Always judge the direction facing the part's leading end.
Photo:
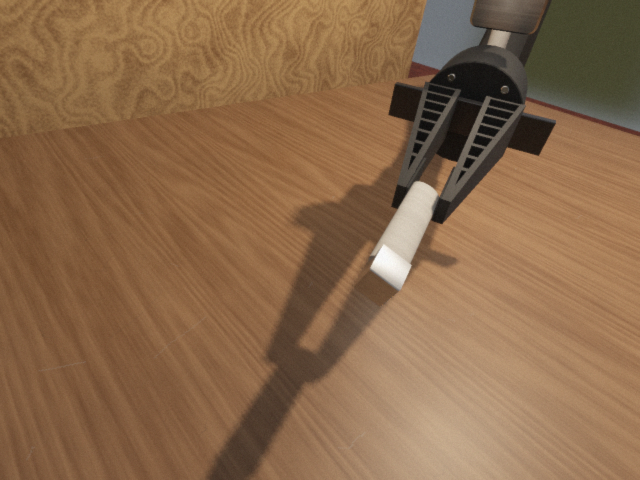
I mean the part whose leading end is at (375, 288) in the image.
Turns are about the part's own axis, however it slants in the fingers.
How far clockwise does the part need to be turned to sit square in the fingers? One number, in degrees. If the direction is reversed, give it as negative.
-21.3
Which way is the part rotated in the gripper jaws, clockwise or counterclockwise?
clockwise
